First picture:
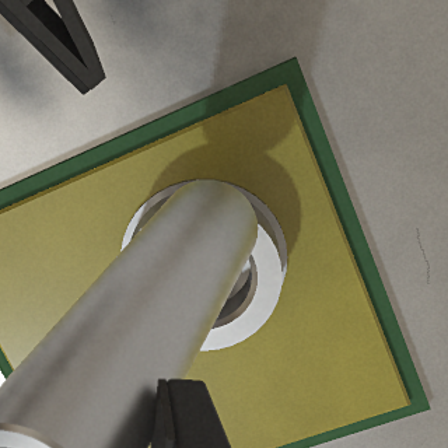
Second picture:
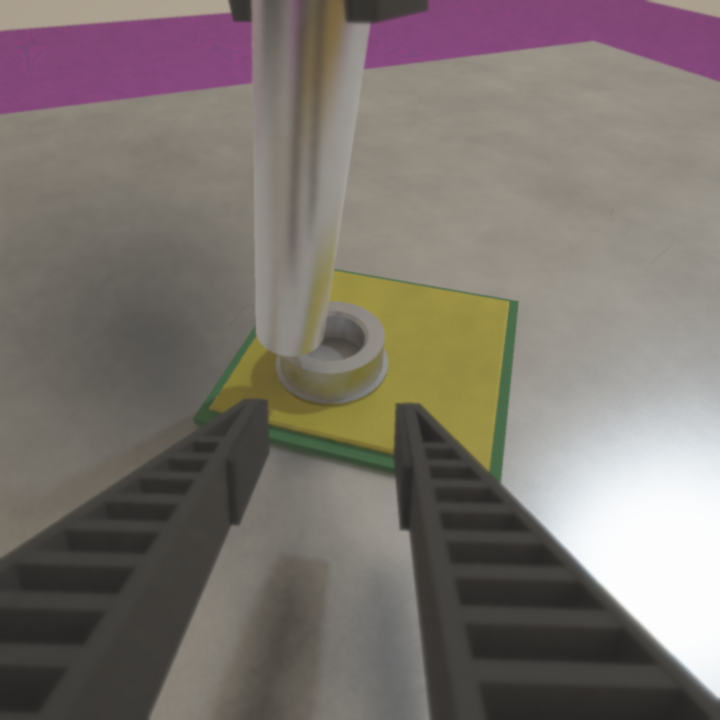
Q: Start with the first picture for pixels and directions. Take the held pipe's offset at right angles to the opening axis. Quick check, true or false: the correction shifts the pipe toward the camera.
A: False

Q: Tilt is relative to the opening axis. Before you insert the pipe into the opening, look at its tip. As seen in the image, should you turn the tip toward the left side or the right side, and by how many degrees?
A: The left side, 11 degrees

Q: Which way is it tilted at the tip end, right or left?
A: right

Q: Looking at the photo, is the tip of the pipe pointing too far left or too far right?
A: It's pointing too far right.

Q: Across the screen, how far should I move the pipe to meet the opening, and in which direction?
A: 0.7 mm to the left

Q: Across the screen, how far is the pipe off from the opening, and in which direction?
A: 0.7 mm to the right
